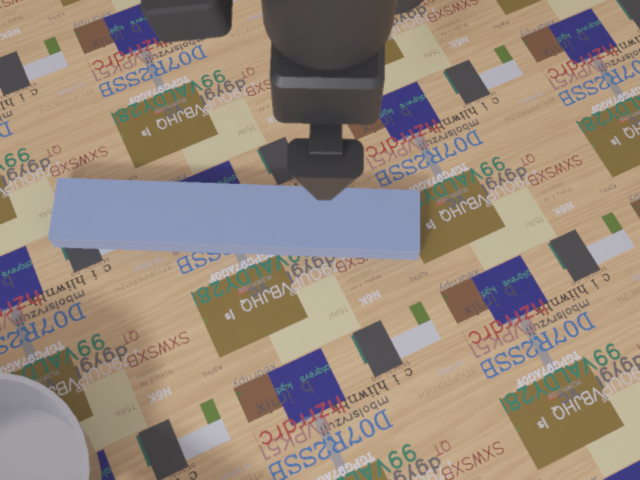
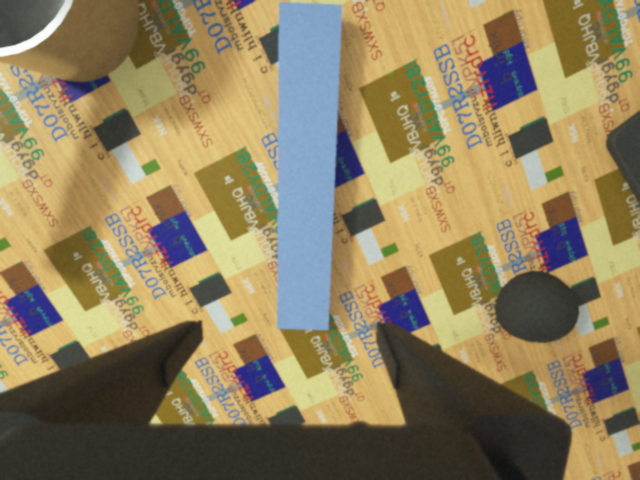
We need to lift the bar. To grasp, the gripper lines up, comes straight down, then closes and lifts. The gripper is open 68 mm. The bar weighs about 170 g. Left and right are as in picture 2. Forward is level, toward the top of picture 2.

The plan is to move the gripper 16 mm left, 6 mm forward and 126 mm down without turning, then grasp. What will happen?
A finger hits the bar on the way in.
